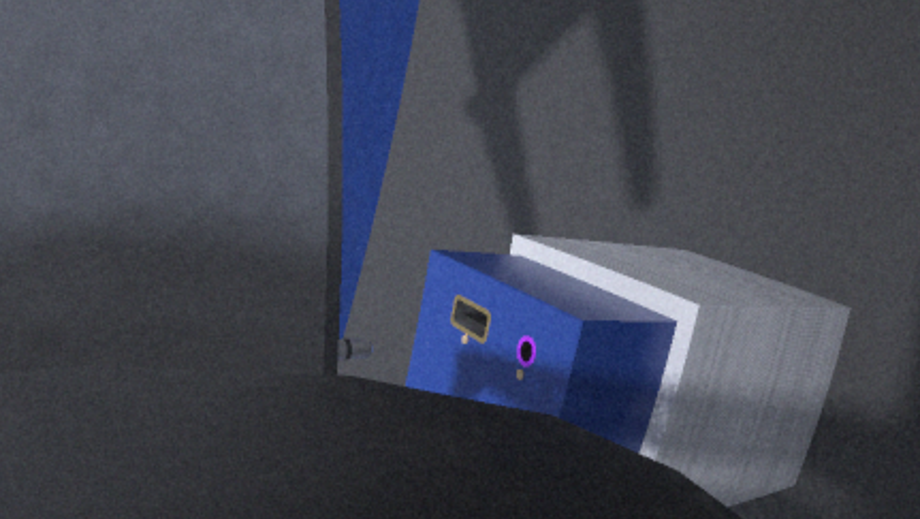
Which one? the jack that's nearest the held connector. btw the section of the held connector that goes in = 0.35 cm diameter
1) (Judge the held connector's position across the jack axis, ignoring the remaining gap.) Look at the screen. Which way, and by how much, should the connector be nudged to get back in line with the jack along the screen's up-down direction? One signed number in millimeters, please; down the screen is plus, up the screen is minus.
+0.7 mm
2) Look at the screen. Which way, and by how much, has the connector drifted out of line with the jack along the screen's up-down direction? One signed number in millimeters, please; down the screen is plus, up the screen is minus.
-0.7 mm
